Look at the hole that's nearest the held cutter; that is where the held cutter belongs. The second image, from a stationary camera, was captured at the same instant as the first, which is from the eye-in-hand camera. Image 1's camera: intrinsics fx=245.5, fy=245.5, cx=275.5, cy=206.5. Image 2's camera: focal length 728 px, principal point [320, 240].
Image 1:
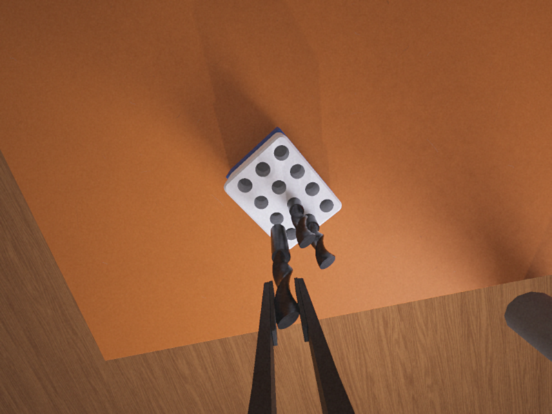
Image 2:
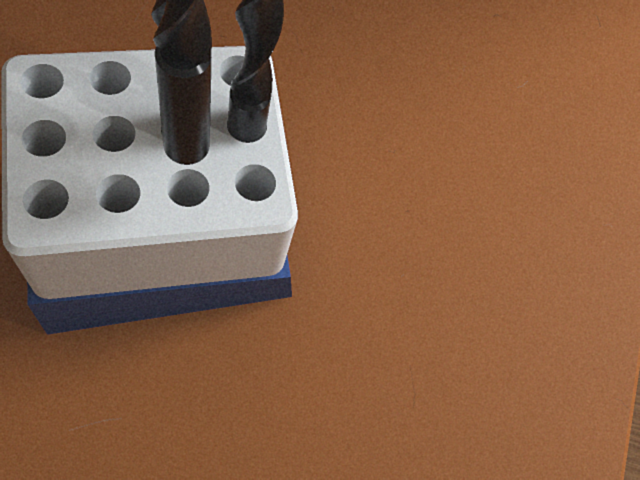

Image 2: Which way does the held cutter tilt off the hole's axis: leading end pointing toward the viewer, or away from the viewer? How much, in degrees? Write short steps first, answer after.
Leading end at [186, 146]
50 mm back along its center line: [182, 32]
If it were straight, that would be at [183, 31]
The difference has a component of 0.8 px toward the viewer
At about 3.75 px/mm, that's 0.8 / 3.75 = 0.2 mm
Its rear end leans asin(0.2 / 50) = 0° that way
Final answer: 0°
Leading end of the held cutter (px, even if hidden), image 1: [278, 230]
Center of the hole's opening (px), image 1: [276, 218]
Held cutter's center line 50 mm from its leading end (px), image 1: [281, 263]
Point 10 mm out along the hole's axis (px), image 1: [277, 223]
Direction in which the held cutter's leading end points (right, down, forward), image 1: [-0.04, -0.33, 0.94]
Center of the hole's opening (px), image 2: [188, 187]
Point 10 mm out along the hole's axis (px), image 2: [187, 172]
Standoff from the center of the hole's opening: 25.6 mm
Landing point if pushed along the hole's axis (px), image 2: [188, 187]
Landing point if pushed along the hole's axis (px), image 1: [276, 218]
